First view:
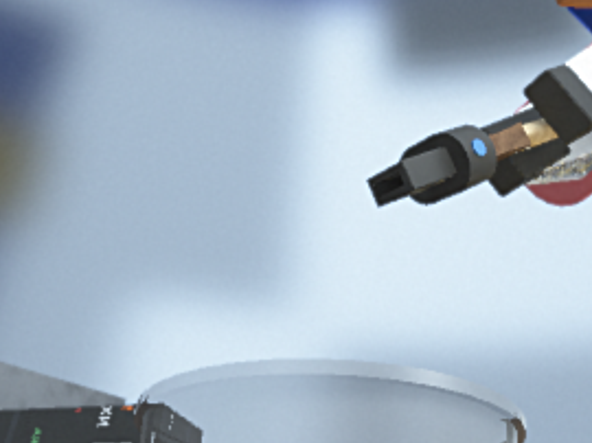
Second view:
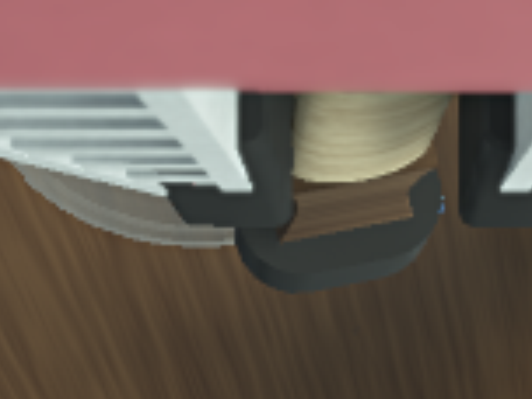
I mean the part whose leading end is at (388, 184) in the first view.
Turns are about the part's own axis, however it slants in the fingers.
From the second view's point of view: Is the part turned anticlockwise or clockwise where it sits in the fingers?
Anticlockwise
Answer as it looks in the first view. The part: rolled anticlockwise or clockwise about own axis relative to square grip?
Clockwise
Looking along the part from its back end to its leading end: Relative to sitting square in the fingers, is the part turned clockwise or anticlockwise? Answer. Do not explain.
Anticlockwise
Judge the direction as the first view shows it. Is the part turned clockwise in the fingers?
Yes
